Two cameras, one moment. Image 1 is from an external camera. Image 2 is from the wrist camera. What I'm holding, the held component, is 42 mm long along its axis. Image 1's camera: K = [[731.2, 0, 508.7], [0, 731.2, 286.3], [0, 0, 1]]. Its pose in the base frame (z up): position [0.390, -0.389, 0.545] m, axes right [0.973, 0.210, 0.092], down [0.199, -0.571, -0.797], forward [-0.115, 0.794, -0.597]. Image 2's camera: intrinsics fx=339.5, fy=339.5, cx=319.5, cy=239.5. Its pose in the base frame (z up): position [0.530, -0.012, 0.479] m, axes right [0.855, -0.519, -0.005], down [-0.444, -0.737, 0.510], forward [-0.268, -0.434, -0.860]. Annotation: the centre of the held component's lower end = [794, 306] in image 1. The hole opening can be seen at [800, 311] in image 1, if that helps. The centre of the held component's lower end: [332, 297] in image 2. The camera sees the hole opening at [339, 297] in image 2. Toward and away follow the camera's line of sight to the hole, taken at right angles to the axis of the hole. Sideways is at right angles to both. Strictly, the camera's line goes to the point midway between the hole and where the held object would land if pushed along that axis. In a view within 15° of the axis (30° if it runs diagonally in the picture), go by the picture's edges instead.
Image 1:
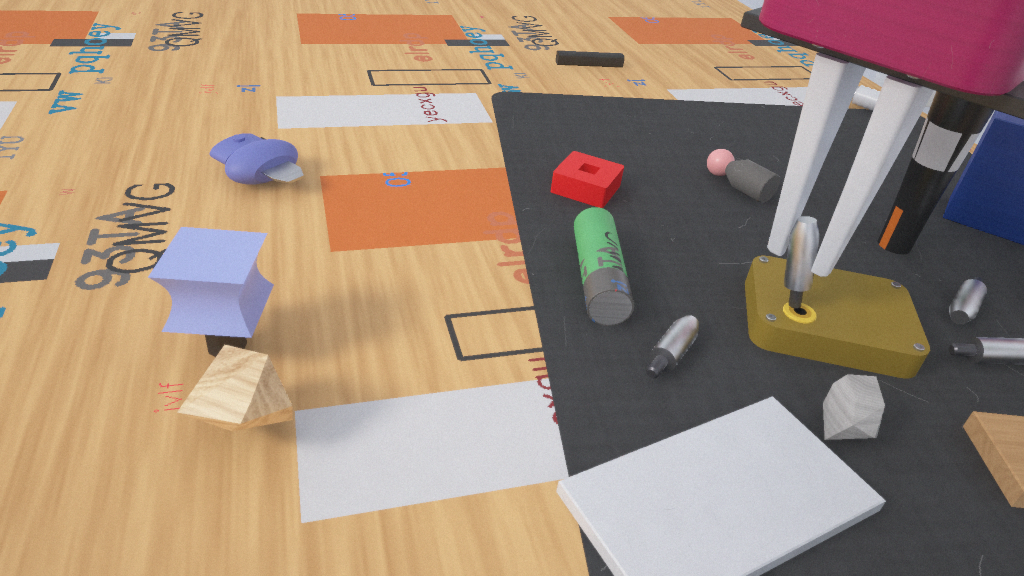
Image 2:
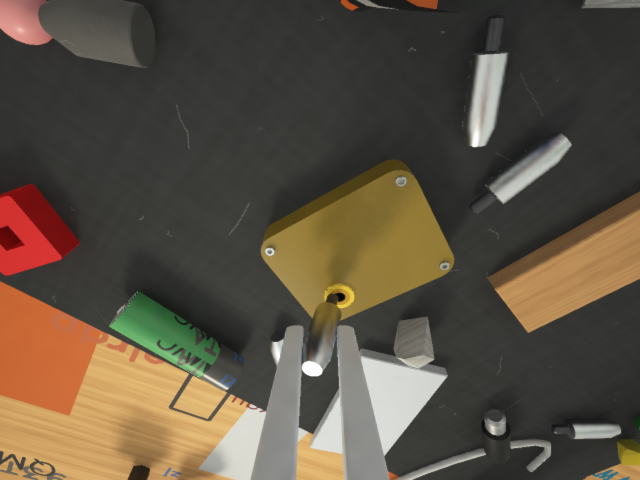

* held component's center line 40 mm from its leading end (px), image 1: [806, 224]
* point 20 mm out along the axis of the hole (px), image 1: [815, 275]
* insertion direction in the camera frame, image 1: [-0.09, 0.80, 0.60]
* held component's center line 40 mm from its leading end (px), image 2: [313, 364]
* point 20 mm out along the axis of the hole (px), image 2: [341, 327]
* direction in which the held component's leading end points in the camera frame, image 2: [0.22, -0.49, 0.84]
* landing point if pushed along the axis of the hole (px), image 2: [332, 296]
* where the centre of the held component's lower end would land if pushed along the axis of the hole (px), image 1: [794, 307]

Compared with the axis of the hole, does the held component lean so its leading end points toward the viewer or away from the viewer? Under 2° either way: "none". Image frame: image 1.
toward

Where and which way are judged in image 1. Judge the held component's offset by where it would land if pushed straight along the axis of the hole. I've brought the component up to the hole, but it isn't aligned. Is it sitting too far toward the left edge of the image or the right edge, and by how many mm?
The left edge, 3 mm
